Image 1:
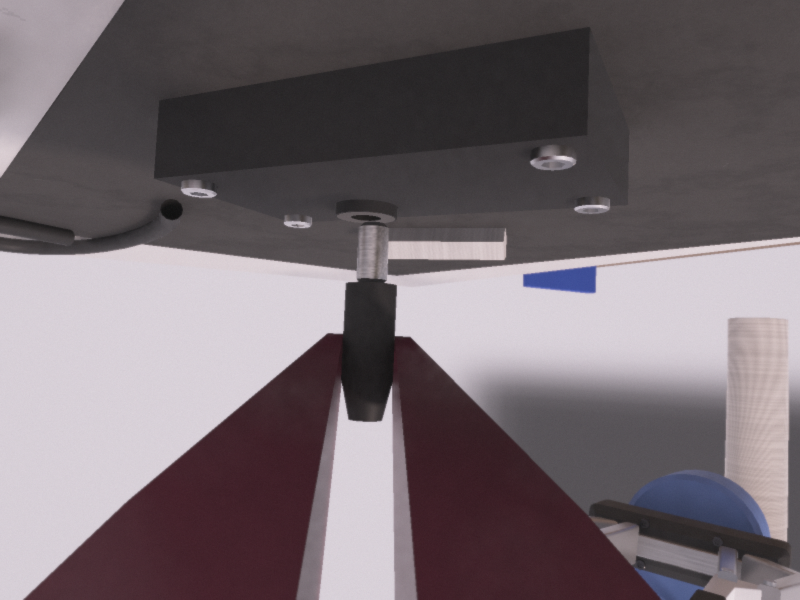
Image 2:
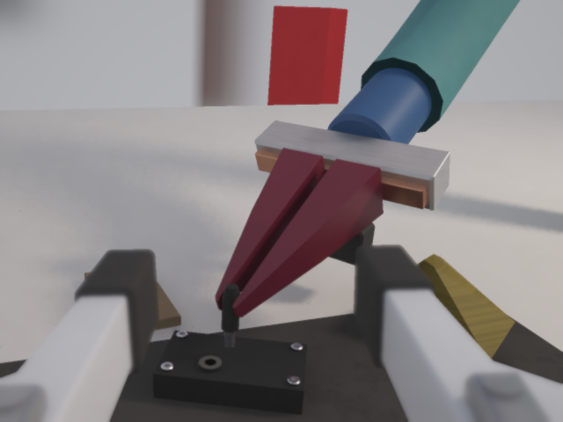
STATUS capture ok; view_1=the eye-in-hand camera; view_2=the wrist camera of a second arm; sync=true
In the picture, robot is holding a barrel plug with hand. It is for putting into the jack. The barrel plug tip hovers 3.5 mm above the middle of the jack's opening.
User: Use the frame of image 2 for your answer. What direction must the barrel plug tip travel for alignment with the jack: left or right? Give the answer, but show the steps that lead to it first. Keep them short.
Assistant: Tip at [229, 346], jack at [210, 362]
Gap along the axis ≈ 3.5 mm
Pushed straight in, it lands at [228, 352]
Its miss has a component of 18.1 px right
Scale that way ≈ 1.94 px/mm
Offset = 18.1 / 1.94 = 9.3 mm
So: Left

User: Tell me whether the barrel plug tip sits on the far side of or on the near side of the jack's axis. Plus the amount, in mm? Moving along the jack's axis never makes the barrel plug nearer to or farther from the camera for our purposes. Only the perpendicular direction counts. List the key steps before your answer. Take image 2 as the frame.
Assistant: Image 2: tip at [229, 346], jack at [210, 362]
Image 1: tip at [374, 223], jack at [366, 217]
Let g be the gap along the axis, d the offset away from image 2's camera, and s the offset to the right in image 2
s ≈ 9.3 mm
In image 2 it looks 8.1 mm out along the axis: 0.83 g + 0.56 d - 0.01 s = 8.1
In image 1 it looks 1.0 mm out along the axis: 0.98 g - 0.15 d - 0.12 s = 1.0
Solving: g = 3.6 mm, d = 9.3 mm
So: Far side, 9.3 mm

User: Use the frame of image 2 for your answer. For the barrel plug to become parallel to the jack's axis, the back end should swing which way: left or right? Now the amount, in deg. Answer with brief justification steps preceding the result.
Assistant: Tip at [229, 346]
30 mm back along its center line: [231, 295]
If it were straight, that would be at [231, 295]
The difference has a component of 0.0 px left
At about 1.98 px/mm, that's 0.0 / 1.98 = 0.0 mm
Its back end leans asin(0.0 / 30) = 0° that way
So: 0°
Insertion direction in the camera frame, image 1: [0.04, -1.00, 0.07]
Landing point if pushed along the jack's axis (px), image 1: [375, 204]
